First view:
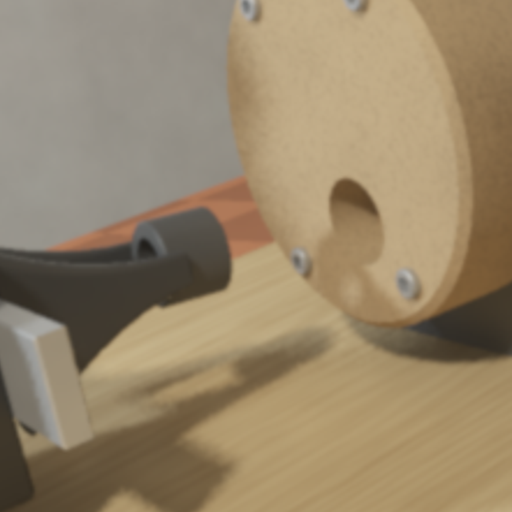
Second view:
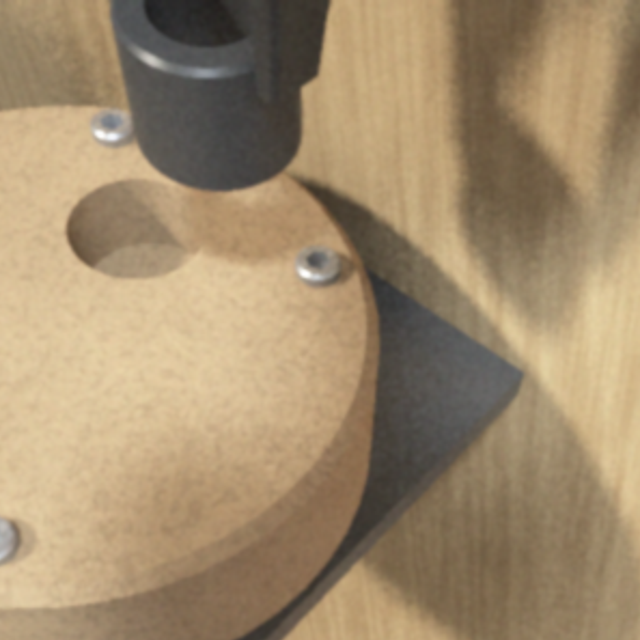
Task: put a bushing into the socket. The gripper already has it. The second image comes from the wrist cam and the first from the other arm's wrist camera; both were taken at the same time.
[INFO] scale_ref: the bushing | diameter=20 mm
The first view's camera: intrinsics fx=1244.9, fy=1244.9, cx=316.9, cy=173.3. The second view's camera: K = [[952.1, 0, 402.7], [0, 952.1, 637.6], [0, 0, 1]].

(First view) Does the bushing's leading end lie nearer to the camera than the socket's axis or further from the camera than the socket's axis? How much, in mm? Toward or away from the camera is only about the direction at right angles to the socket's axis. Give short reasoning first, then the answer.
The first view: leading end at [210, 249], socket at [355, 221]
The second view: leading end at [219, 128], socket at [136, 227]
Let g be the gap along the axis, d the offset away from the first view's camera, and s the offset downward in the first view
s ≈ -4.9 mm
In the first view it looks 33.0 mm out along the axis: 0.84 g + 0.54 d + 0.01 s = 33.0
In the second view it looks 9.7 mm out along the axis: 0.74 g - 0.41 d + 0.53 s = 9.7
Solving: g = 27.1 mm, d = 19.0 mm
Answer: 19.0 mm further
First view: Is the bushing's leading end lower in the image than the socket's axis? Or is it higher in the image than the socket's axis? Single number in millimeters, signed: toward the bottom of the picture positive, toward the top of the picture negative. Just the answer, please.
-4.9
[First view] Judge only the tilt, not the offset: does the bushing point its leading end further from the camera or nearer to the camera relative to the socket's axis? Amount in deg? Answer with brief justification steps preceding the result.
Leading end at [210, 249]
10 mm back along its center line: [171, 259]
If it were straight, that would be at [172, 262]
The difference has a component of 0.4 px further from the camera
At about 1.84 px/mm, that's 0.4 / 1.84 = 0.2 mm
Its back end leans asin(0.2 / 10) = 1° that way, so its leading end points nearer to the camera
Answer: 1° nearer
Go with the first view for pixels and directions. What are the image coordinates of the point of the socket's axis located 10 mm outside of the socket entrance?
[319, 234]
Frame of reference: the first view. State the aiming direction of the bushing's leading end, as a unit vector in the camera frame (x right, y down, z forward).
[0.84, -0.21, 0.50]
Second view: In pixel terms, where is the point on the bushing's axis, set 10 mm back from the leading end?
[210, 50]
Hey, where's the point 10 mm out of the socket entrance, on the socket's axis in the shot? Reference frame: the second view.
[124, 170]
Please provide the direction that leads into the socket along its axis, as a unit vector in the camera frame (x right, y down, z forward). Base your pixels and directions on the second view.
[-0.08, 0.41, 0.91]
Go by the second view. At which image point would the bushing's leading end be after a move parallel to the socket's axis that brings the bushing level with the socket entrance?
[236, 294]
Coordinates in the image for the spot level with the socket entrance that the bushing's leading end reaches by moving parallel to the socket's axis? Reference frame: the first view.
[308, 215]
